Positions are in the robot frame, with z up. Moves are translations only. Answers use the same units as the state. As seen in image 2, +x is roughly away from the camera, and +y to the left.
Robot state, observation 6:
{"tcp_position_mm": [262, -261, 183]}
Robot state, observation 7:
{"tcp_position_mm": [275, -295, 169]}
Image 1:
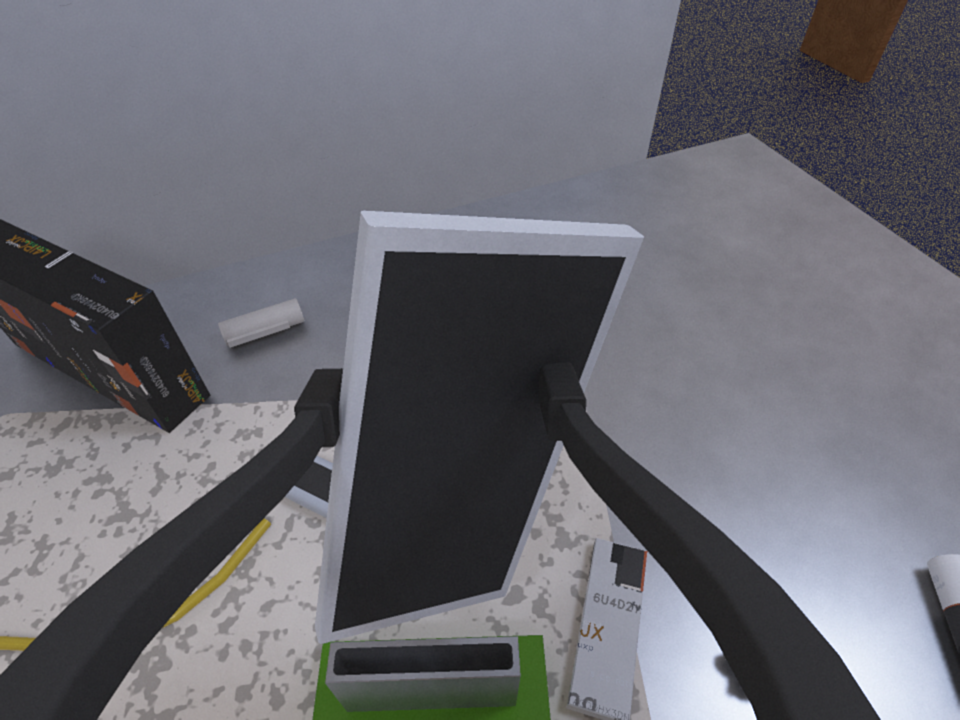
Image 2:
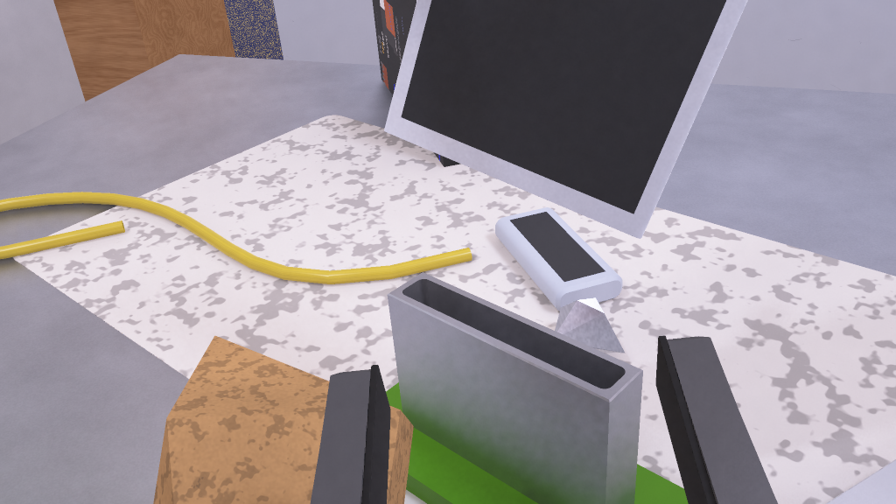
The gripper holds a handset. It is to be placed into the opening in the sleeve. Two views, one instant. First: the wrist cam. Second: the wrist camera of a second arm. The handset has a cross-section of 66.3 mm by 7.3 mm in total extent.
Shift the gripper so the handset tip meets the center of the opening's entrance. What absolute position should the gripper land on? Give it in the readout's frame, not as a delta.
[272, -292, 128]

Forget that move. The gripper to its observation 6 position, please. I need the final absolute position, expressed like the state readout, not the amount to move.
[262, -261, 183]
